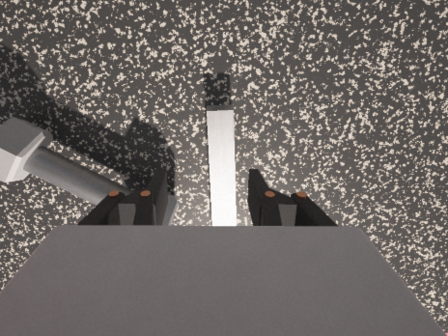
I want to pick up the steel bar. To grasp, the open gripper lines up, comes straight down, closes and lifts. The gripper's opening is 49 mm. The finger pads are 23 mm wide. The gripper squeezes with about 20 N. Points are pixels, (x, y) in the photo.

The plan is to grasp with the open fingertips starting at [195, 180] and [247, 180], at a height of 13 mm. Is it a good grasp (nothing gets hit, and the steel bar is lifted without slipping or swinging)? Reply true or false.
true
